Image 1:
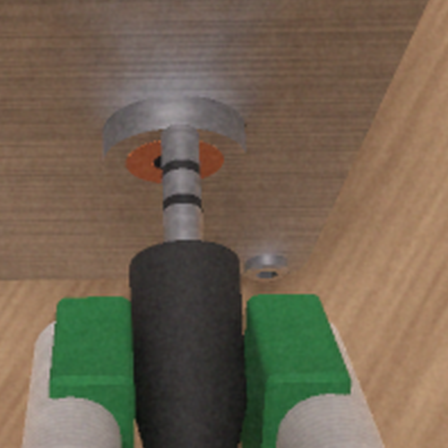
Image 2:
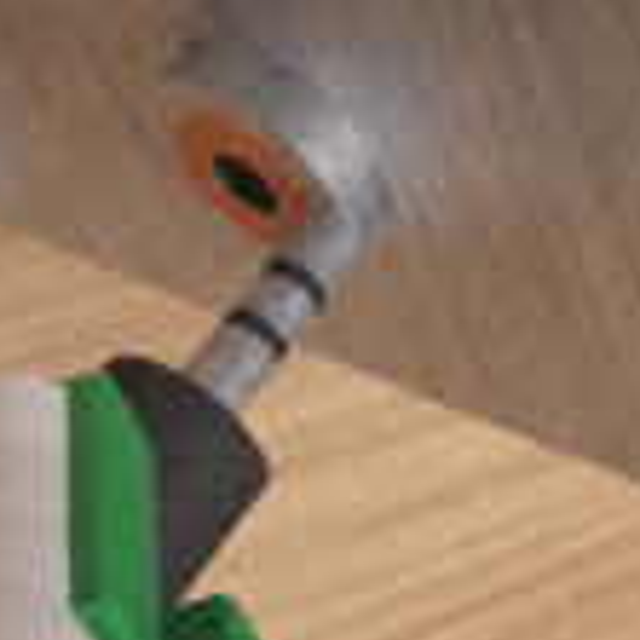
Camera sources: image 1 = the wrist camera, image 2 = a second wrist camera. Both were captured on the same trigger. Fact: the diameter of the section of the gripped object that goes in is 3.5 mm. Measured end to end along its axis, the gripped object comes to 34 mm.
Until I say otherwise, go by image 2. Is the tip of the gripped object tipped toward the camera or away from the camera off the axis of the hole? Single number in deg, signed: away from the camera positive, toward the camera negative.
+4
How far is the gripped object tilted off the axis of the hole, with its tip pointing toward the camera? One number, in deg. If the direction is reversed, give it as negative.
-4
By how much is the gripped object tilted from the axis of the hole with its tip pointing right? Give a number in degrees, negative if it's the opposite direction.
-4
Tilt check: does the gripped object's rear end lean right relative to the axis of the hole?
Yes
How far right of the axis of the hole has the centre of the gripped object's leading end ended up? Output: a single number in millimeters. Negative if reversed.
+5.0
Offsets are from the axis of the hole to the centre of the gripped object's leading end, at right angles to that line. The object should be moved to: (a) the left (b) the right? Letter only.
a
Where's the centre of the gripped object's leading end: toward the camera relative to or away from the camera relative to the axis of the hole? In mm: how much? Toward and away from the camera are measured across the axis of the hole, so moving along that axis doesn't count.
5.0 mm toward
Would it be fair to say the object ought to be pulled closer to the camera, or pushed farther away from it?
pushed
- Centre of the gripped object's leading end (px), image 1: (179, 130)
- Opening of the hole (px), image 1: (174, 162)
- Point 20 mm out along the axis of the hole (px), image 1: (179, 355)
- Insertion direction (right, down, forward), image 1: [-0.01, -0.97, 0.25]
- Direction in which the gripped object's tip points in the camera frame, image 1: [-0.01, -0.94, 0.35]
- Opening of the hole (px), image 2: (245, 183)
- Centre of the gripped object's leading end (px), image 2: (342, 224)
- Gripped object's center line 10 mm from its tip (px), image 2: (231, 366)
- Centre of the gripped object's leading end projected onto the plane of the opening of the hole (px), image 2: (346, 220)
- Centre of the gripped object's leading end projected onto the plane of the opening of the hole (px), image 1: (179, 127)
